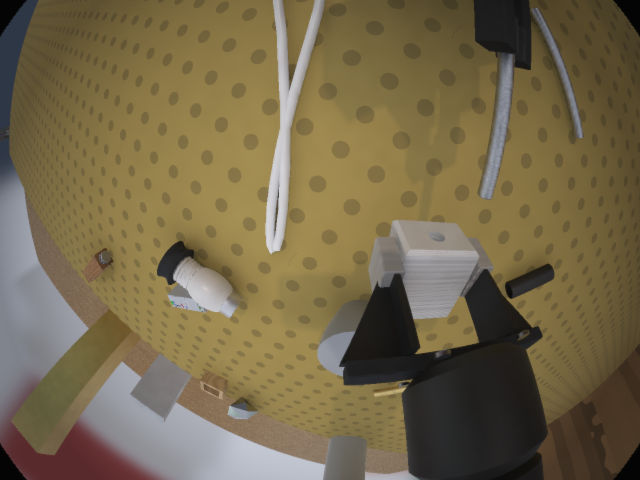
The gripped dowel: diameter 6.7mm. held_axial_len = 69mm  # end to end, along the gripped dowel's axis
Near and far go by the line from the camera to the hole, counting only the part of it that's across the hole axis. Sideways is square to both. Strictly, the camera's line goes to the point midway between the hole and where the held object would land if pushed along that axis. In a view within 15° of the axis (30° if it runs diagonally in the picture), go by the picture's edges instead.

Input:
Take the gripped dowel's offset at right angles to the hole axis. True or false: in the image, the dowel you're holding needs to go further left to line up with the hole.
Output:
True
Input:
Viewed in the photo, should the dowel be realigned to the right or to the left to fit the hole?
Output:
Left
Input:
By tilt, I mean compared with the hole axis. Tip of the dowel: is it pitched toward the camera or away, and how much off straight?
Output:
Toward, 2°
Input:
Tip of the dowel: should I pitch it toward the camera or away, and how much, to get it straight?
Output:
Away, 2°
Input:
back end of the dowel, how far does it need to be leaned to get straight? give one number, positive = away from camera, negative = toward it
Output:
-2°
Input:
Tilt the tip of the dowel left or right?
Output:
Left
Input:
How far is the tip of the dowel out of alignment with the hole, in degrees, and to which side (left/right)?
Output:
2 degrees, right
